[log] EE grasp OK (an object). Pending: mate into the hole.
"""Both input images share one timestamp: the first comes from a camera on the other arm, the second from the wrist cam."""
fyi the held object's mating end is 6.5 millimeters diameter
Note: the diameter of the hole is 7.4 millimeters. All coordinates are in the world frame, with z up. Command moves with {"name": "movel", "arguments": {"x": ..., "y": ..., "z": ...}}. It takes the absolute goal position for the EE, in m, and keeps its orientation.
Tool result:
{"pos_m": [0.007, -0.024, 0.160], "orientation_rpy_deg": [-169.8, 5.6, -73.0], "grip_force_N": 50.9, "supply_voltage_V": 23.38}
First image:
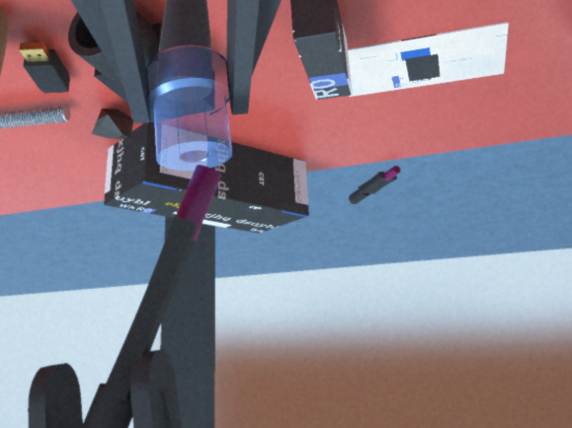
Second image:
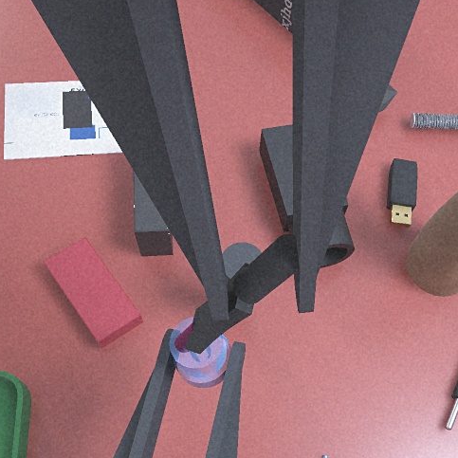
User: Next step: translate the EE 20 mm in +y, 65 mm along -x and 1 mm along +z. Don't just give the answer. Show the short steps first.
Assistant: Now at [0.007, -0.024, 0.160]
Move by [-0.065, 0.020, 0.001]
x: 0.007 - 0.065 = -0.058
y: -0.024 + 0.020 = -0.004
z: 0.160 + 0.001 = 0.161
So: {"name": "movel", "arguments": {"x": -0.058, "y": -0.004, "z": 0.161}}
